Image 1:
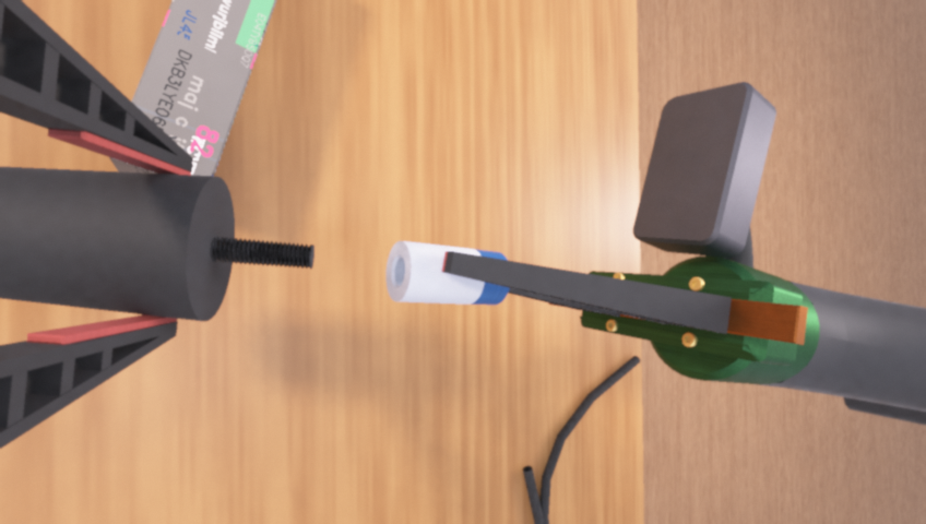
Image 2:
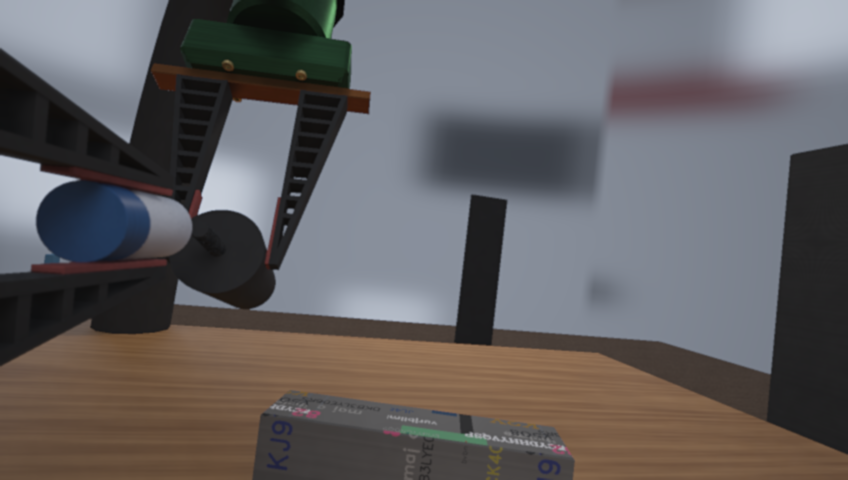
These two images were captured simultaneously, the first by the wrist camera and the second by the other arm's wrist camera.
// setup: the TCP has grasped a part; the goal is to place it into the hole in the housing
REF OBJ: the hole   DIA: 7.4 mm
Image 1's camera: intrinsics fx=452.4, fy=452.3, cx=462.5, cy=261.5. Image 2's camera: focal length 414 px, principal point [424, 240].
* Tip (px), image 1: [313, 256]
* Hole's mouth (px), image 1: [398, 271]
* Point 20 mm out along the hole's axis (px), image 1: [321, 265]
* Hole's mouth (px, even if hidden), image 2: [159, 227]
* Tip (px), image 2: [199, 228]
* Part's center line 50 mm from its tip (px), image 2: [236, 270]
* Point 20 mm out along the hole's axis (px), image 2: [189, 229]
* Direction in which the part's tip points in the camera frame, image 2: [0.17, -0.34, -0.93]
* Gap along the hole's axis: 22.1 mm
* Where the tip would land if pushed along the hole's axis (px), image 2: [167, 226]
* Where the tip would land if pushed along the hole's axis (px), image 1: [399, 264]
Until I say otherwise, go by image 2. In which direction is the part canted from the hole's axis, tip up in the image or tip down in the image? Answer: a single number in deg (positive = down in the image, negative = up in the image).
-20
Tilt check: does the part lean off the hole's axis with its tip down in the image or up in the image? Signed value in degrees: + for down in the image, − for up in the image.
-20
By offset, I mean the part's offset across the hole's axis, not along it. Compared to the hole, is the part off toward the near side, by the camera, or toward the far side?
Toward the near side, 1.9 mm.
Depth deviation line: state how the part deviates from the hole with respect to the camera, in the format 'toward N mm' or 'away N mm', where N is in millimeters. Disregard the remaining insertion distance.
toward 1.9 mm
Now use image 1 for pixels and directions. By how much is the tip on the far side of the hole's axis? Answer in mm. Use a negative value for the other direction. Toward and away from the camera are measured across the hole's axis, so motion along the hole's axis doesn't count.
-0.4
